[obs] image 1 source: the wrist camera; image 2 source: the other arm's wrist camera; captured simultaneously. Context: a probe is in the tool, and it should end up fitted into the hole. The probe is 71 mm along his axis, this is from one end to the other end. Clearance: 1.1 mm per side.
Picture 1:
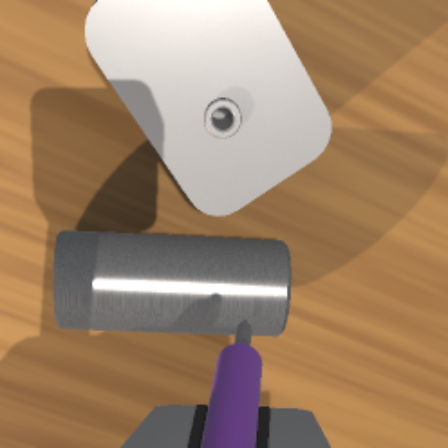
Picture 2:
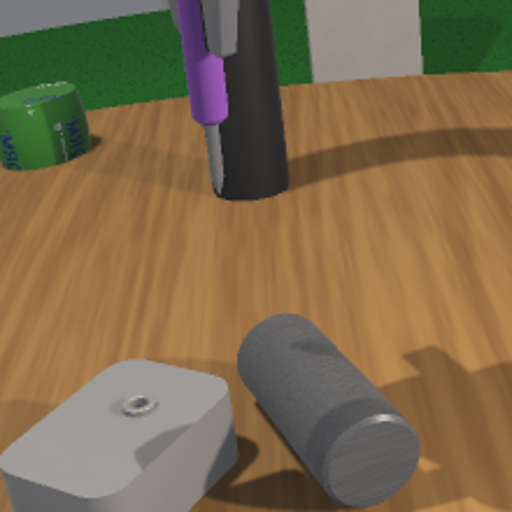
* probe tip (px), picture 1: [245, 320]
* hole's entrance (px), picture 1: [223, 119]
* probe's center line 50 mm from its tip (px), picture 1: [232, 419]
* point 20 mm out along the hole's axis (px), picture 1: [229, 135]
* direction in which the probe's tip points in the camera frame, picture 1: [0.07, -0.50, 0.86]
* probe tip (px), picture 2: [219, 193]
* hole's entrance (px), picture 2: [138, 401]
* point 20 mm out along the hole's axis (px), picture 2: [126, 344]
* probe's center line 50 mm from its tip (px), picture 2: [200, 31]
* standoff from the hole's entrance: 57.5 mm
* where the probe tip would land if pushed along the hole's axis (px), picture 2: [243, 364]
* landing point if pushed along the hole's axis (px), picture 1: [226, 242]
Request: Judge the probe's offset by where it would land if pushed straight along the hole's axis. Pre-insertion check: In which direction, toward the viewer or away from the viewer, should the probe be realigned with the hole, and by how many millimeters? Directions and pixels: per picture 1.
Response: Toward the viewer, 34.5 mm
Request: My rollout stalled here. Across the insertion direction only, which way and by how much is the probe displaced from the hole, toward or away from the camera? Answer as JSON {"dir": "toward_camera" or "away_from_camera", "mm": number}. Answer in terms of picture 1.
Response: {"dir": "away_from_camera", "mm": 34.5}
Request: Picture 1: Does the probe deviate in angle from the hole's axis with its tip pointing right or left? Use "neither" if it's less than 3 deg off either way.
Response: right
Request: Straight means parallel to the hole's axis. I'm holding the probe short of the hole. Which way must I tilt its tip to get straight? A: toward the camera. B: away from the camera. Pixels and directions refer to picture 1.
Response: A
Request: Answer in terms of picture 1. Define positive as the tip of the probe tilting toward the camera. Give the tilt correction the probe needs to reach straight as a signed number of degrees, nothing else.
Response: 4.2
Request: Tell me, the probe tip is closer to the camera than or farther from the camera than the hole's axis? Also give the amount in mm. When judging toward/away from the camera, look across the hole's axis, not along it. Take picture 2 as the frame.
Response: farther, 11.4 mm
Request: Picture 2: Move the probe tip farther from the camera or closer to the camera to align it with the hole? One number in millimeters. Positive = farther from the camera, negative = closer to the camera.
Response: -11.4
